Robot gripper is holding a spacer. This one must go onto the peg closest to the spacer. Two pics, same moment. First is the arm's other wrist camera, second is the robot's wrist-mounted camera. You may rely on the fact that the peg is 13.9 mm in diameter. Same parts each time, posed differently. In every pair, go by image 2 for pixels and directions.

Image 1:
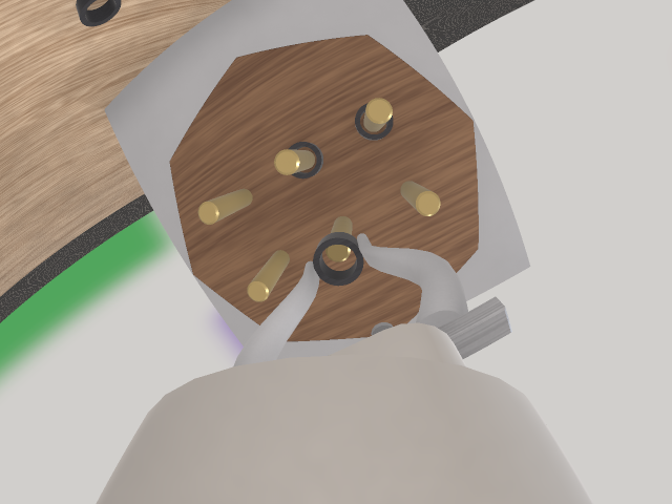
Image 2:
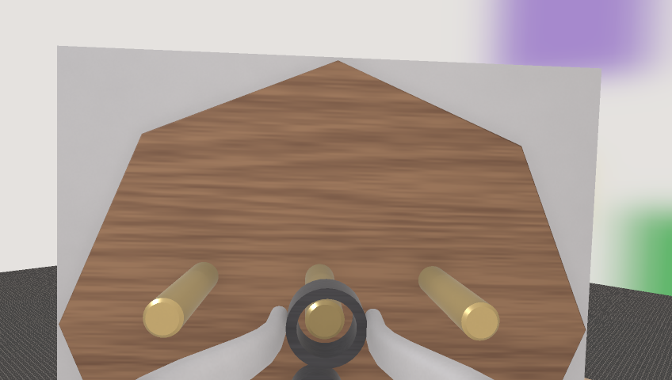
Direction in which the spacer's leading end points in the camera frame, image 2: [-0.05, -0.05, 1.00]

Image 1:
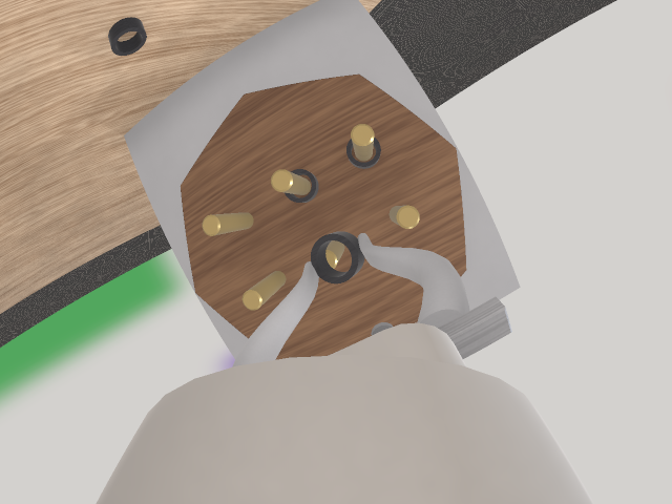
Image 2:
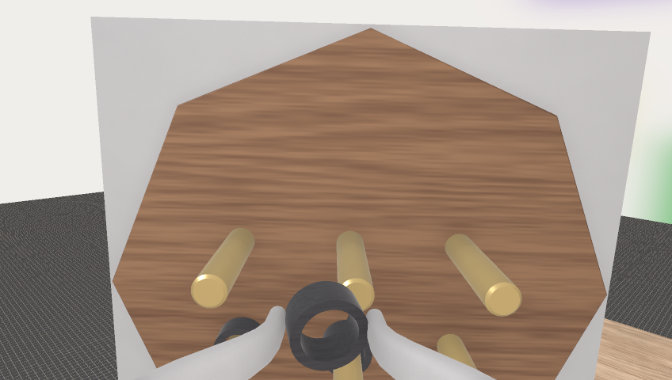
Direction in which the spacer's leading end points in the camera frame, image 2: [-0.22, -0.30, 0.93]

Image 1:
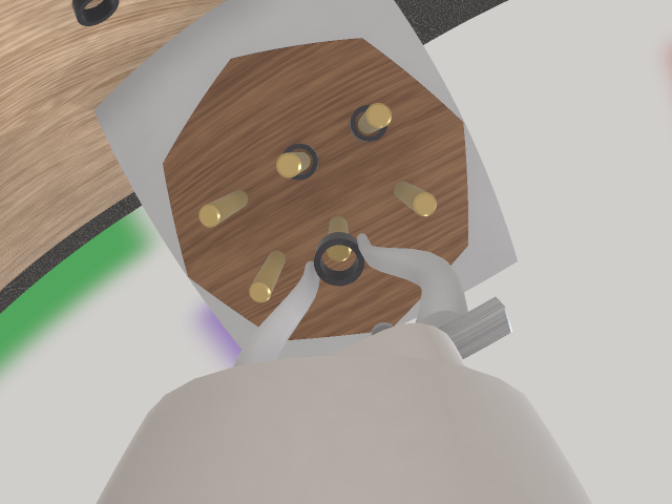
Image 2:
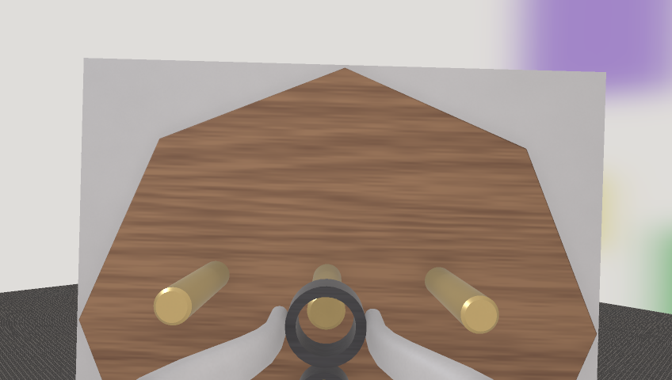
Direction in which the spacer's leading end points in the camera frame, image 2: [0.00, 0.00, 1.00]
